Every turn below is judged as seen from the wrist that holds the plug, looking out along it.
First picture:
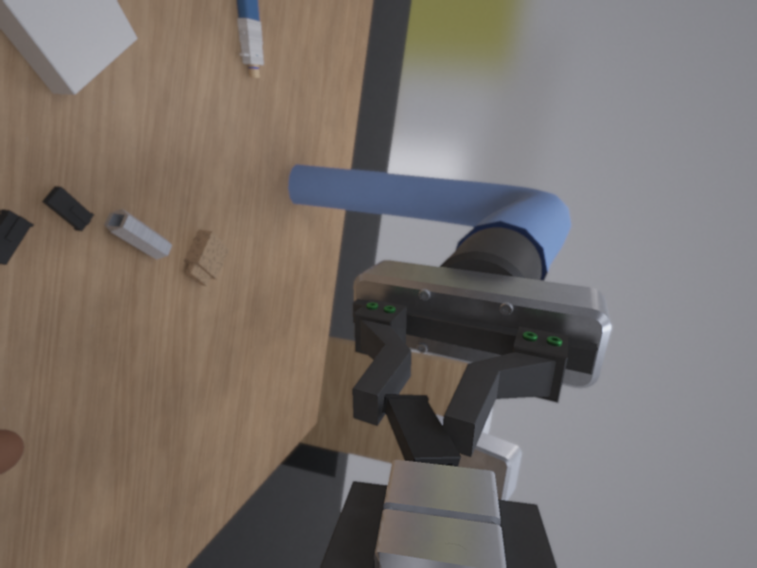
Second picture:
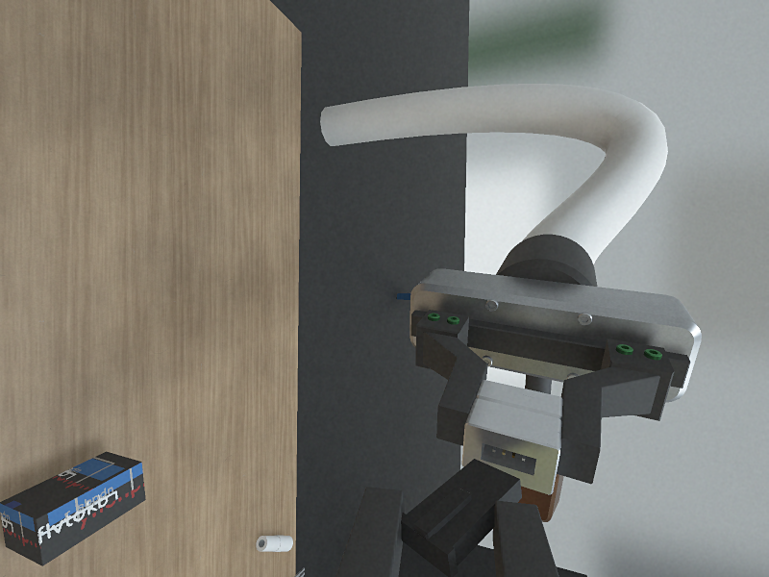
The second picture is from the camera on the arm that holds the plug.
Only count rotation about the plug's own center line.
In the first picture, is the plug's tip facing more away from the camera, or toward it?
Toward
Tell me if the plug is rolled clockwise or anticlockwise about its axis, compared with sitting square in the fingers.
Anticlockwise
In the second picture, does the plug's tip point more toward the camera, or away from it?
Away
